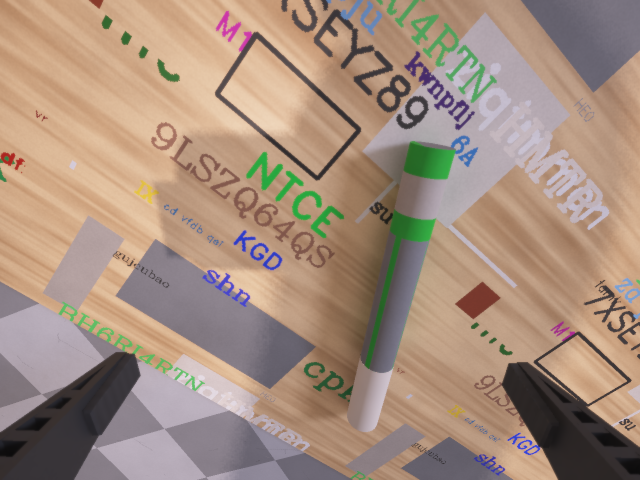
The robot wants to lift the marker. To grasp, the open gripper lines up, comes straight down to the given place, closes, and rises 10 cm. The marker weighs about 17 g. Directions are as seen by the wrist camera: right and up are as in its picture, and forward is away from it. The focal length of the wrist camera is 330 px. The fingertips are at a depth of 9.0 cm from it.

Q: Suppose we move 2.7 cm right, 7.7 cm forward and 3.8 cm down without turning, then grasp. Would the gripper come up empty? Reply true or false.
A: false

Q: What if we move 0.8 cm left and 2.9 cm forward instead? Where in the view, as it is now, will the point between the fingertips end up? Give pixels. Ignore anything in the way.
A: (298, 337)

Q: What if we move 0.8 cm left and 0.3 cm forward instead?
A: (291, 364)
